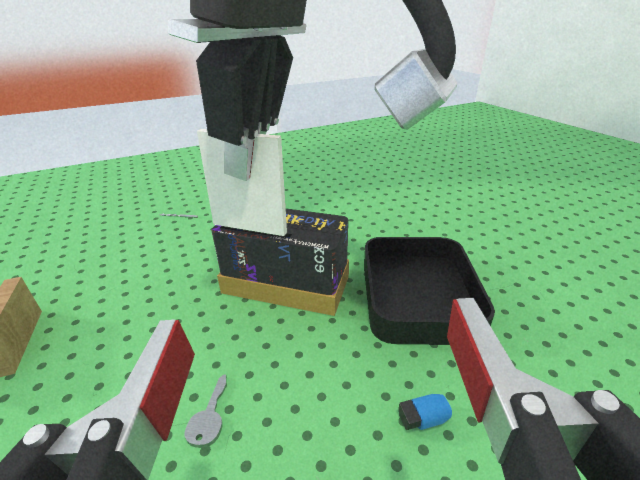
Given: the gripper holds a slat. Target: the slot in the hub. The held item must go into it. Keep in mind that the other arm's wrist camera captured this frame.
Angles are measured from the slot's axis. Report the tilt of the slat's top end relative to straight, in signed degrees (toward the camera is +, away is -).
-2°
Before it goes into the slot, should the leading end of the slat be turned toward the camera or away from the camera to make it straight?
away
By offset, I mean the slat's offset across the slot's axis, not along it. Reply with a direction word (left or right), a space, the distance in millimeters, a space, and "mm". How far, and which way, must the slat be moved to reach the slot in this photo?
right 4 mm
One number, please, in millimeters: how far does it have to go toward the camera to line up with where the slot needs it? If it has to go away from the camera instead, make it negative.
-5 mm
